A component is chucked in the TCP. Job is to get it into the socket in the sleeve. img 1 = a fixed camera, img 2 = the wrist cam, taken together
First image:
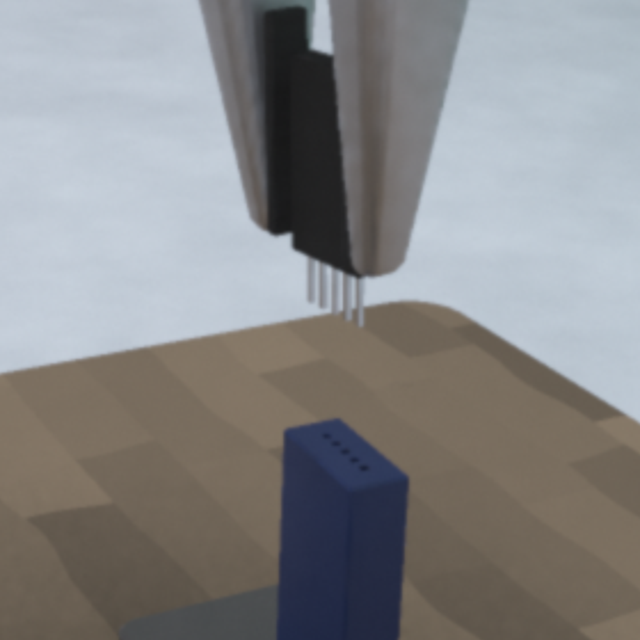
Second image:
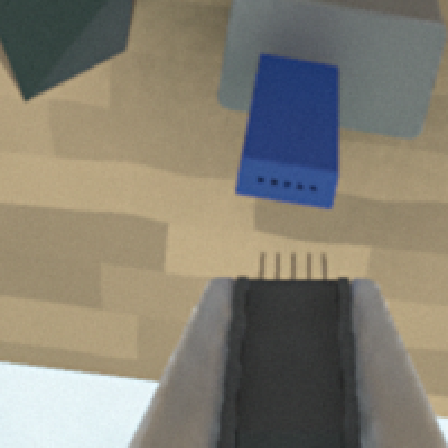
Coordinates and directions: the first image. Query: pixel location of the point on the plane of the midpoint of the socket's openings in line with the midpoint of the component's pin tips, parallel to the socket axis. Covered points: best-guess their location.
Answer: [329, 446]
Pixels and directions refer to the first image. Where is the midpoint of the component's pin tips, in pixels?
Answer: [335, 313]
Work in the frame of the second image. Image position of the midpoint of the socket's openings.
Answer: [286, 184]
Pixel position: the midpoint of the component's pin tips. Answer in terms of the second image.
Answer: [293, 254]
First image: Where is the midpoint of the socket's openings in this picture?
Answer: [345, 451]
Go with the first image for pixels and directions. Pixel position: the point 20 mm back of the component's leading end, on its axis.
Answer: [334, 162]
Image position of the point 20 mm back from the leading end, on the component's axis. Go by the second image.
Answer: [291, 356]
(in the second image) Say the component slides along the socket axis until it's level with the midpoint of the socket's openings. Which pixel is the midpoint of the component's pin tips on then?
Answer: [298, 181]
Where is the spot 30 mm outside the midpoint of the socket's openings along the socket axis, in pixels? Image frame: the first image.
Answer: [355, 234]
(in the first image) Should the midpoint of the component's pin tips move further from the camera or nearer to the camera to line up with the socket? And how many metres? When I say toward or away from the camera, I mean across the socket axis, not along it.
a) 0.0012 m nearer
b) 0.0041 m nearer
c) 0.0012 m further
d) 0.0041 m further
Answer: a
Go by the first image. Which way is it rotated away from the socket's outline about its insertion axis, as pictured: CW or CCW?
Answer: CCW
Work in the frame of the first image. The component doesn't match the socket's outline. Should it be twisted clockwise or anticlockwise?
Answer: clockwise
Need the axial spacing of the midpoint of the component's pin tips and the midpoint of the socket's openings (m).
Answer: 0.0188
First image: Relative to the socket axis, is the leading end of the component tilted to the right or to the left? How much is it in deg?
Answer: 2.6 degrees right
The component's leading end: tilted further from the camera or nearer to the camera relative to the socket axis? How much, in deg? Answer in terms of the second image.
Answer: 1.7 degrees further
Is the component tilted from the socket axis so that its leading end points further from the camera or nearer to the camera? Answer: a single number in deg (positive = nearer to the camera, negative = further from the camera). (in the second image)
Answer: -1.7
